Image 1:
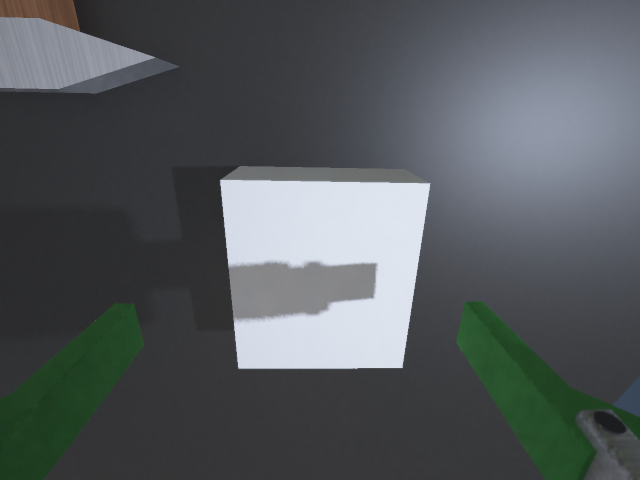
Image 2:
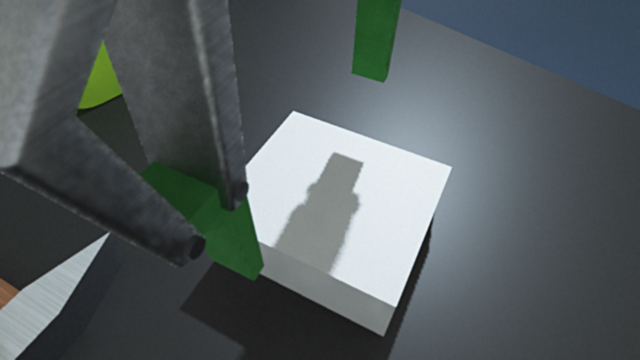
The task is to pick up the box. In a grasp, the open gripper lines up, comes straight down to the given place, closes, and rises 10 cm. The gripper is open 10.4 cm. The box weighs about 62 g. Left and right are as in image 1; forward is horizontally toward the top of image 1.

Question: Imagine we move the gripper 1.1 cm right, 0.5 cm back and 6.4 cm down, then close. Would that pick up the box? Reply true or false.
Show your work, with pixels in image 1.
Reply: Open fingertips: (227, 256) and (425, 256)
Their height above the table: 0.3 cm
Way in: clear.
The fingers overlap it by 3.2 cm from their tips.
Width at the pads: 7.8 cm
Once gripped, the pads press on it head-on.
Weight: about 62 g
Center of mass: (322, 268), 0.1 cm horizontally from the middle of where it's gripped
The pads can hold that.
Answer: true

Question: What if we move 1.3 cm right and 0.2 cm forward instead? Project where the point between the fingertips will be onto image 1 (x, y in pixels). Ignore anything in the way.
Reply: (340, 317)

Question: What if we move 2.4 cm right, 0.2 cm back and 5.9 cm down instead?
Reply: (353, 254)

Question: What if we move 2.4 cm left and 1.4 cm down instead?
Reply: (237, 301)

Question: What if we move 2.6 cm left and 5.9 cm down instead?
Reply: (253, 251)

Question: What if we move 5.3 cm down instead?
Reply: (305, 255)

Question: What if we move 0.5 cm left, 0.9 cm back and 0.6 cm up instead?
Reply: (287, 358)

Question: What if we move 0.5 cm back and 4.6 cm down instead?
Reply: (305, 271)

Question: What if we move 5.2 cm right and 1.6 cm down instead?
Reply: (442, 296)
